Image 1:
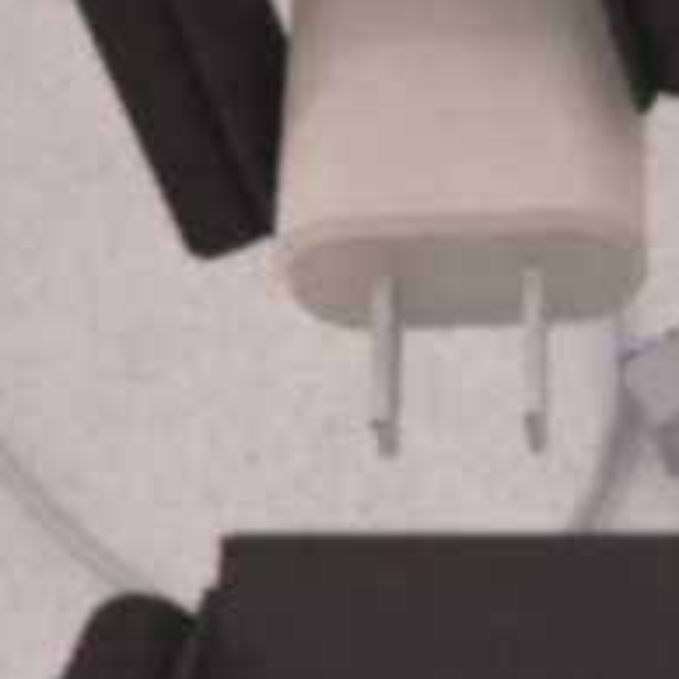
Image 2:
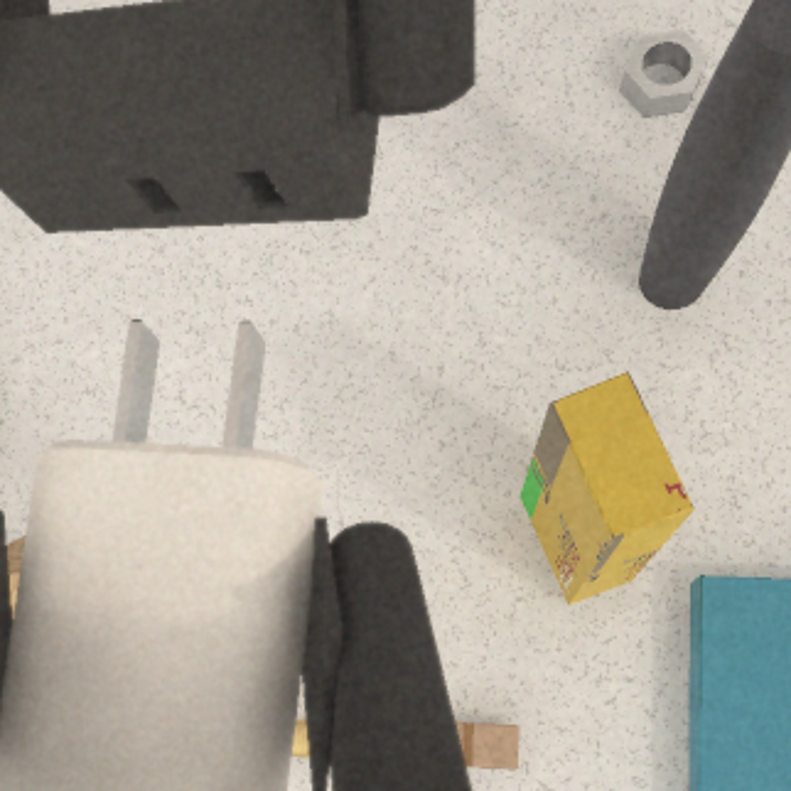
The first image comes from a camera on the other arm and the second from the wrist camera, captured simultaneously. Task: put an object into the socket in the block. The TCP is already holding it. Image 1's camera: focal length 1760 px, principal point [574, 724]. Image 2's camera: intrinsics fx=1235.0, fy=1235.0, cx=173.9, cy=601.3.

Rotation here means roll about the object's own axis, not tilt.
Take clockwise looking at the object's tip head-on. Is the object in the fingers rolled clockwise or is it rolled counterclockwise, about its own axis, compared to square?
clockwise

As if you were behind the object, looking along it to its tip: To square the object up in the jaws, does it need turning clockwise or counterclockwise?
clockwise

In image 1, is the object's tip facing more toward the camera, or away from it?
toward

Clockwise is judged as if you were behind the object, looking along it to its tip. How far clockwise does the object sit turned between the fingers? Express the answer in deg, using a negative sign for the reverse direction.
-17
